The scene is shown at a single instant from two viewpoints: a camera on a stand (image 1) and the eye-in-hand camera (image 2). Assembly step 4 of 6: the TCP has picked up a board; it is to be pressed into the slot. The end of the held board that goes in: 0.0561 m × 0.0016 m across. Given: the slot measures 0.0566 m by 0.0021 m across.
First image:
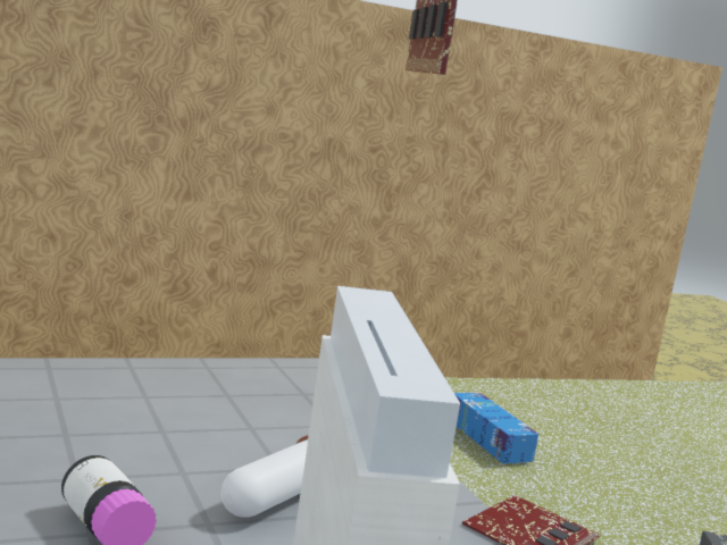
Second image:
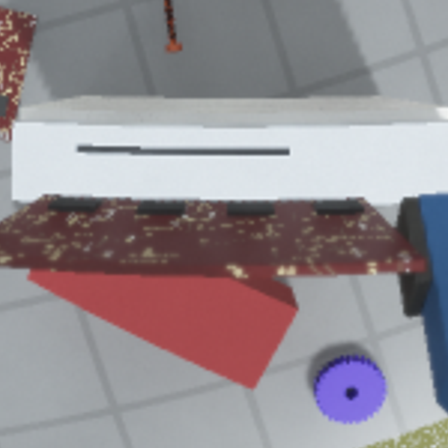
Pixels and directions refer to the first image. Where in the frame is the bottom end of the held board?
(423, 72)

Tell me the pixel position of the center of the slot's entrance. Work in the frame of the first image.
(380, 345)

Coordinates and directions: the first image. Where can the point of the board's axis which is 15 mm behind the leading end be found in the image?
(431, 21)

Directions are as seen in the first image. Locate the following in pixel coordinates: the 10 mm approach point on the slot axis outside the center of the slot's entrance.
(385, 314)

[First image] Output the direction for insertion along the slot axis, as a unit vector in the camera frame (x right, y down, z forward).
[-0.14, 0.97, 0.21]

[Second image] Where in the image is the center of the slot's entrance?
(182, 151)

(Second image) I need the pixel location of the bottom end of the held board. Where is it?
(203, 203)

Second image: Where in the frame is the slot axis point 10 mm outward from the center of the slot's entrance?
(180, 155)

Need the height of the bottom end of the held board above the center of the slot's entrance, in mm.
84.6

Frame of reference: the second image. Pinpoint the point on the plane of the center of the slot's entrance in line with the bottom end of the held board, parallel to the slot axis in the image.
(210, 158)

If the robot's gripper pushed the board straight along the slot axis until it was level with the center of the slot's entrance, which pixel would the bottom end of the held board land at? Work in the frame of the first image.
(382, 338)

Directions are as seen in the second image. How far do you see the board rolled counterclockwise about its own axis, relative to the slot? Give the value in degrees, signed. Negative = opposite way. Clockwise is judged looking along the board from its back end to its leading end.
0

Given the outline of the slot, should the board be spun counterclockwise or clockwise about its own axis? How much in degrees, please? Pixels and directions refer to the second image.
0 degrees

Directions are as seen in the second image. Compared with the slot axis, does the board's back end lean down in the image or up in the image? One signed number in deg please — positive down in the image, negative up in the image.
0

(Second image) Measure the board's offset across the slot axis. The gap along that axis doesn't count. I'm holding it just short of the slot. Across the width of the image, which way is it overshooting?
To the right.

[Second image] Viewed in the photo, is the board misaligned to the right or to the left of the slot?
Right

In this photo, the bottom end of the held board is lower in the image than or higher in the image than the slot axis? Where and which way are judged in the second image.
lower

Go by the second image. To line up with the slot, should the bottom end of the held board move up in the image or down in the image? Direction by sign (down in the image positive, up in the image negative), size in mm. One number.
-1.6

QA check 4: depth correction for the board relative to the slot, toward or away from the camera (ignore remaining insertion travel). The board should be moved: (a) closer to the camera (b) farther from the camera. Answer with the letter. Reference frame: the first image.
a

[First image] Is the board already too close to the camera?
No
